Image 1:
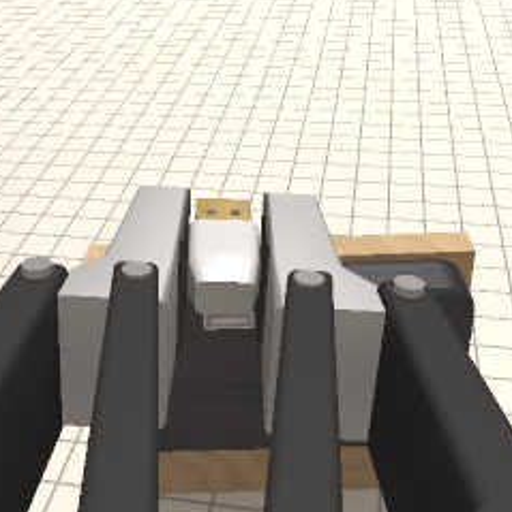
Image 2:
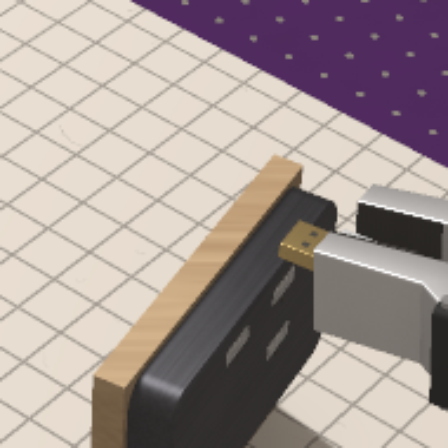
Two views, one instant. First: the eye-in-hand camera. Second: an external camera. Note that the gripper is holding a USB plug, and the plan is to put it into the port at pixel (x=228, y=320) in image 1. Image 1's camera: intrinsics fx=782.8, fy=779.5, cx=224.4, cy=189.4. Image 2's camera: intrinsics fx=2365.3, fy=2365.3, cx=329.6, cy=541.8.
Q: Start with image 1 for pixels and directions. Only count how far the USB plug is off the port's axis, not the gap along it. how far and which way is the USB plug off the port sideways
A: 1.7 mm left
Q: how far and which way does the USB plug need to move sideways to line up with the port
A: 1.7 mm right
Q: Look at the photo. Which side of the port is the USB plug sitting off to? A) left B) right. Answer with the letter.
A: A
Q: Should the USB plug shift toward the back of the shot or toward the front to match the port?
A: Toward the back
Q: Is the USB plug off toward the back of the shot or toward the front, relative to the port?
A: Toward the front
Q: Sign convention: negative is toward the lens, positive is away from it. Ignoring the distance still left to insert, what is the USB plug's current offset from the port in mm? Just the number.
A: -42.4
